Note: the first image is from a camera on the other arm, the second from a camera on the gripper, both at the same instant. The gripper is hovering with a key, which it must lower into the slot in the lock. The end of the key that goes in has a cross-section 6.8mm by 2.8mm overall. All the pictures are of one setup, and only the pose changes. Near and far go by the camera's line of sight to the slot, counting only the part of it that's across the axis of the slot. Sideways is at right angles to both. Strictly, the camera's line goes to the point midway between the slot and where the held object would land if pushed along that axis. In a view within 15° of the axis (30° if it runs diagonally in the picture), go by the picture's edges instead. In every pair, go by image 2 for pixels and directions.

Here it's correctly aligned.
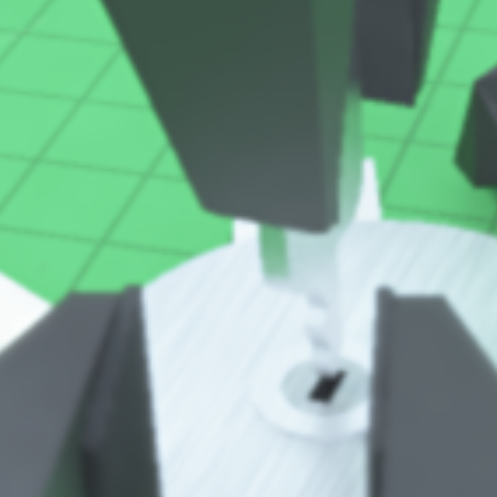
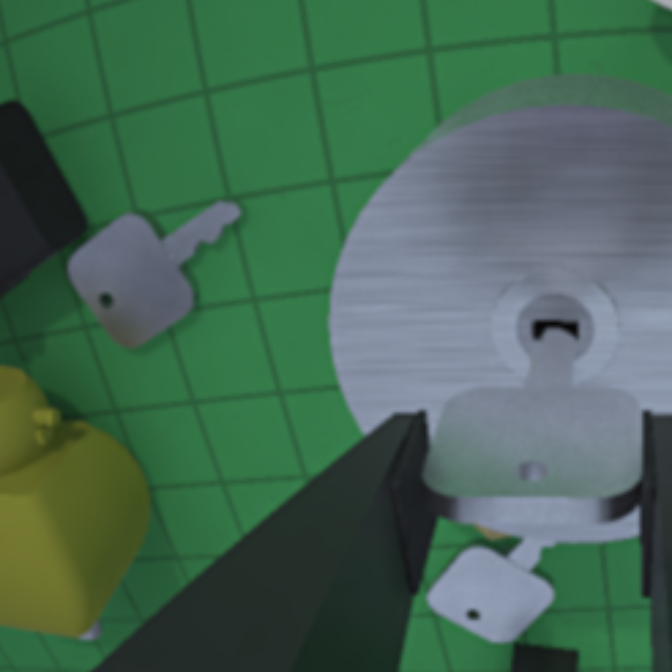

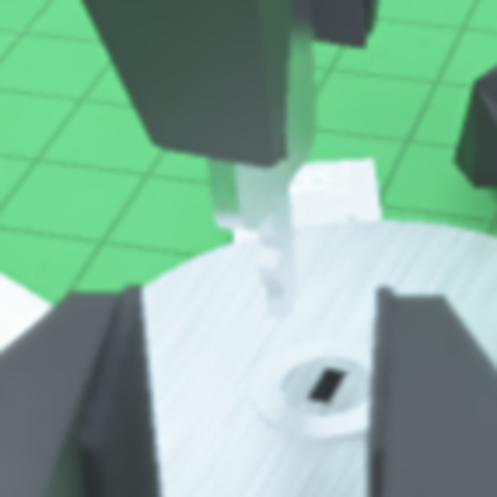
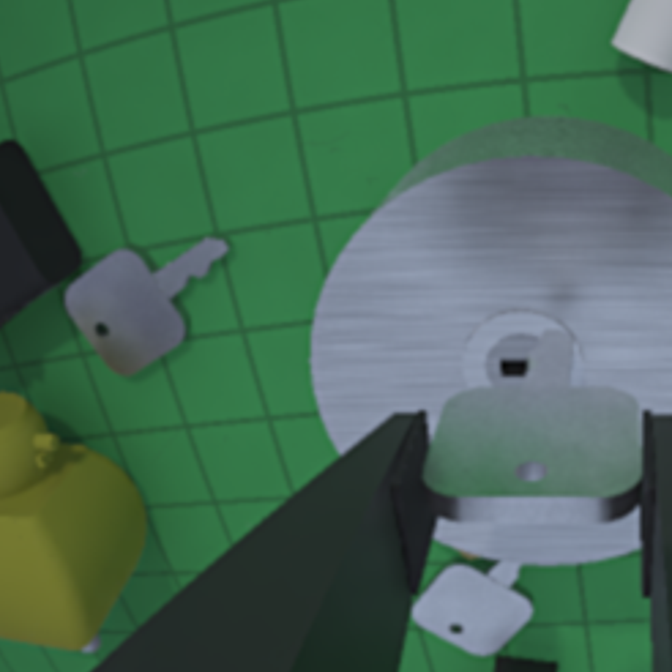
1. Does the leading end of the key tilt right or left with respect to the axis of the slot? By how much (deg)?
0°
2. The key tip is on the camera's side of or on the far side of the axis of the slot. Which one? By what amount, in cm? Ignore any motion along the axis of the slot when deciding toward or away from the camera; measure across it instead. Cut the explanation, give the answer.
camera's side, 1.0 cm
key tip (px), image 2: [552, 336]
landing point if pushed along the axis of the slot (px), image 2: [554, 320]

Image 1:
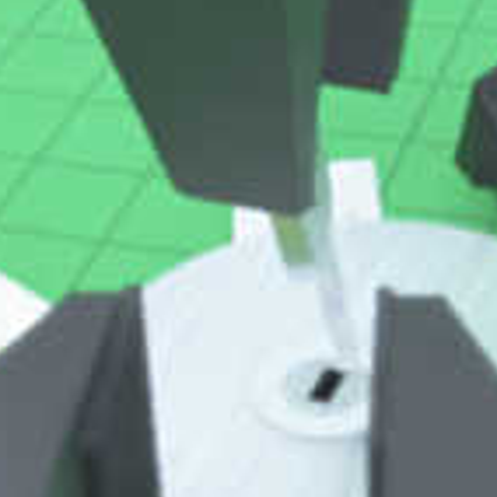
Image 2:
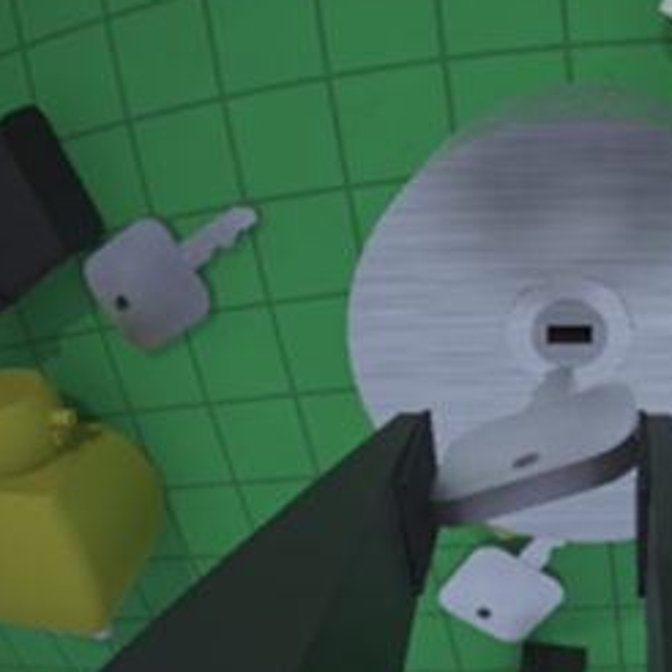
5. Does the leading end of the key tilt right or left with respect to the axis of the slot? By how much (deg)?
right, 2°
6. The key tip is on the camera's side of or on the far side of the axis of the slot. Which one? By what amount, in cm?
far side, 0.5 cm
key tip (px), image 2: [556, 376]
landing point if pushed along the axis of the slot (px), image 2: [559, 359]

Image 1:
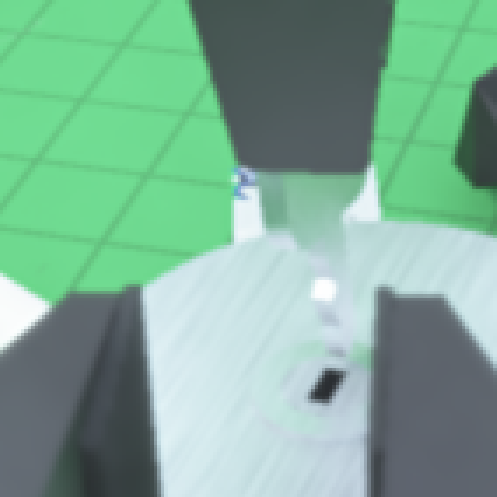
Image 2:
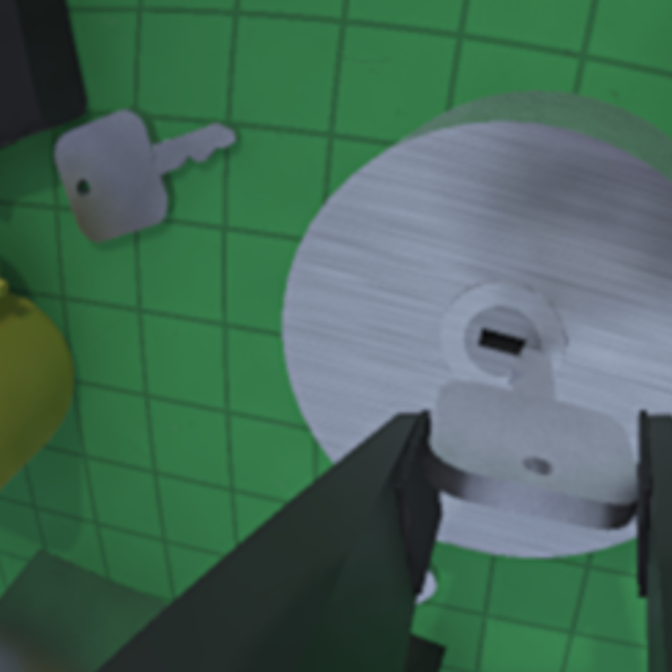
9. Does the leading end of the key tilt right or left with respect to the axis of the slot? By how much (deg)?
left, 8°
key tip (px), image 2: [528, 356]
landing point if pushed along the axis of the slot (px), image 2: [530, 350]
